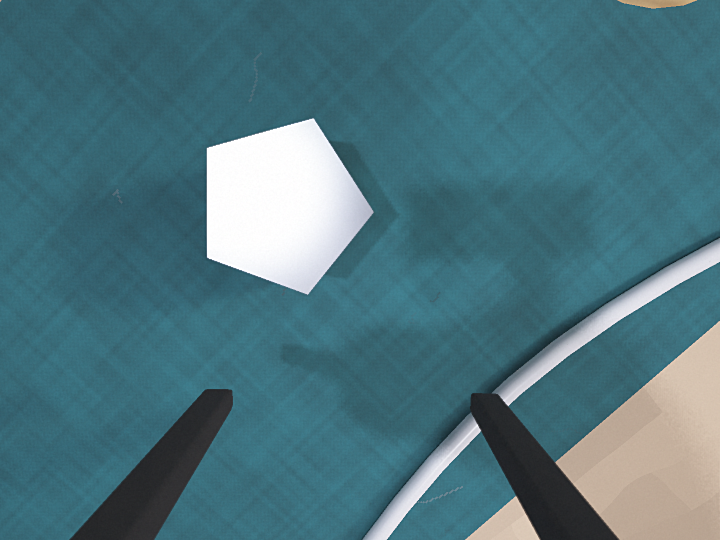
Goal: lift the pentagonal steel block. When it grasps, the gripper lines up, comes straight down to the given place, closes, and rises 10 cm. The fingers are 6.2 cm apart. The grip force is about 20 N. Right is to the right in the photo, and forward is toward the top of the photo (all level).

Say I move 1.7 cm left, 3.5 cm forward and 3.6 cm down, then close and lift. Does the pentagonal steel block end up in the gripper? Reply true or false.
true

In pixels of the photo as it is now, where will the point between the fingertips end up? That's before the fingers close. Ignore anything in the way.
(300, 252)

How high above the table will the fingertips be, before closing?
1.0 cm

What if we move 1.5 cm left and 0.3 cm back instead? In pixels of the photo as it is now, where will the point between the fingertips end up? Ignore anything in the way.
(293, 410)

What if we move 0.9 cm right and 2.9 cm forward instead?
(385, 290)
